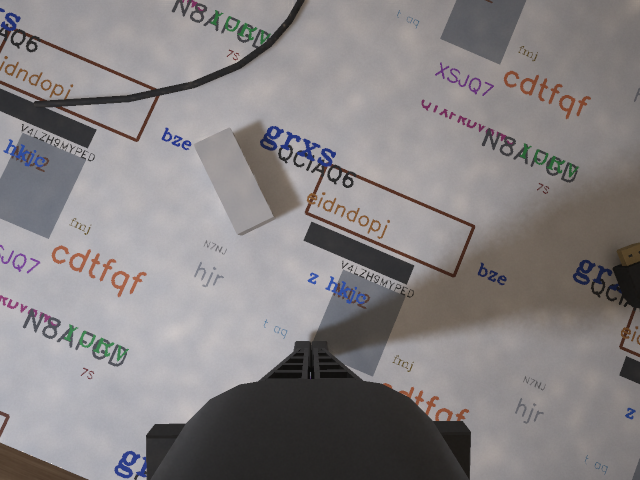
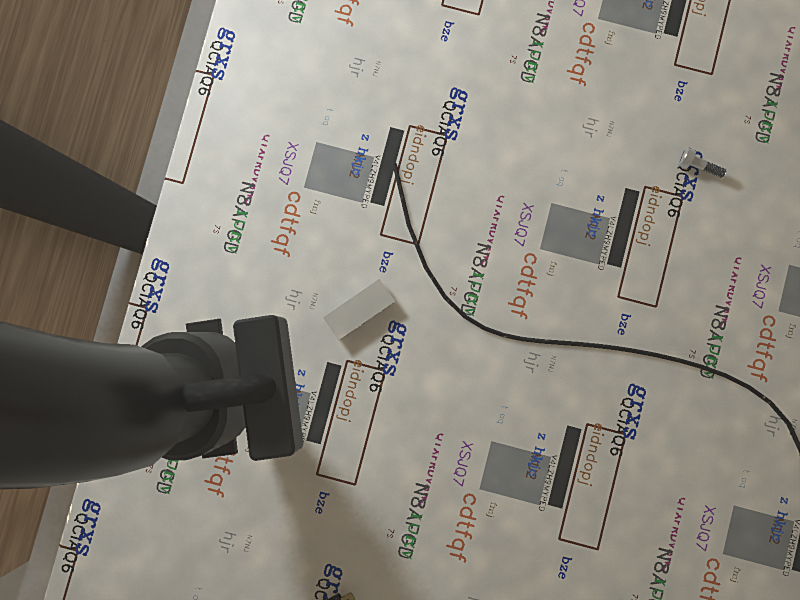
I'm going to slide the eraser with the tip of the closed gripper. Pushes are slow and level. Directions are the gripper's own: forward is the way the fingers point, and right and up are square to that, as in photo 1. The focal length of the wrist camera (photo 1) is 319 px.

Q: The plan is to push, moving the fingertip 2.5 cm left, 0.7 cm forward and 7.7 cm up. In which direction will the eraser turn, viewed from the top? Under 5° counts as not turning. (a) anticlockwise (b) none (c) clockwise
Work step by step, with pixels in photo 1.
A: The push goes from (311, 352) to (265, 207).
In photo 1, it goes mostly up.
The center of mass is at (235, 182).
The push's line passes right of the center of mass.
Pushing up, right of the center of mass, turns it counterclockwise.
Answer: a
